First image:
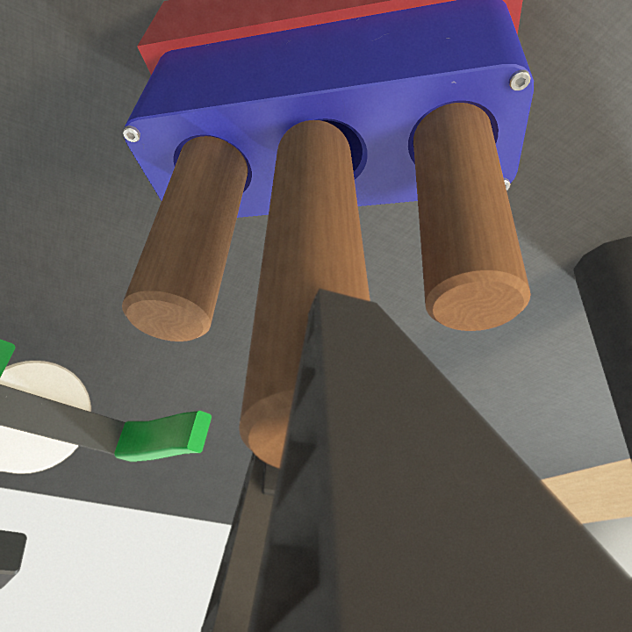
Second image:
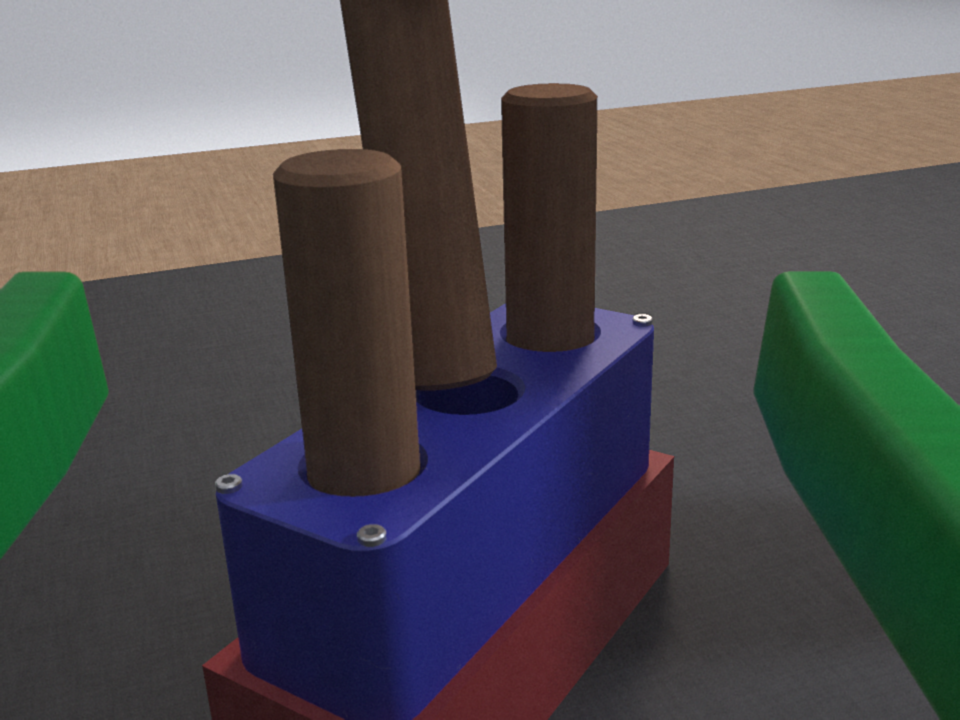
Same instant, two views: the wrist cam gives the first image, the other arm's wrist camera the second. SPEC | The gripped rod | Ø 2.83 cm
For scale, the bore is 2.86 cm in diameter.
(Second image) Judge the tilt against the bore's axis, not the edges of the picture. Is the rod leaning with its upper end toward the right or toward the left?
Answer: Its upper end is leaning toward the left.

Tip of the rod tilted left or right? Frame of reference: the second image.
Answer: Right

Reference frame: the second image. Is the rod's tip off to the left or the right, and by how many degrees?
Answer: The right, 5°

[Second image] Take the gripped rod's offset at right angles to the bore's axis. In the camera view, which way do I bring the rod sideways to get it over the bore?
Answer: To the right

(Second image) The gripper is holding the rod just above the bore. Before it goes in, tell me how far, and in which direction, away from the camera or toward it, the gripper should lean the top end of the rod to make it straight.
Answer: 12 degrees, toward the camera

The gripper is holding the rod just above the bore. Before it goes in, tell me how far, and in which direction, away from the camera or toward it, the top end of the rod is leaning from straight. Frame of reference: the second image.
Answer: 12 degrees, away from the camera

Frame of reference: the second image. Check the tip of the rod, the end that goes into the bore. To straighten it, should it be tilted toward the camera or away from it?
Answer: Away from it

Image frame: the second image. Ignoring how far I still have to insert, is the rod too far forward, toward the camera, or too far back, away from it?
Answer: It's too far forward.

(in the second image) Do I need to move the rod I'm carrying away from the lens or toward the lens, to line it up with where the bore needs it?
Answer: I need to move it away from the lens.

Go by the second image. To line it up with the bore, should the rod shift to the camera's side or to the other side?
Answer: the other side
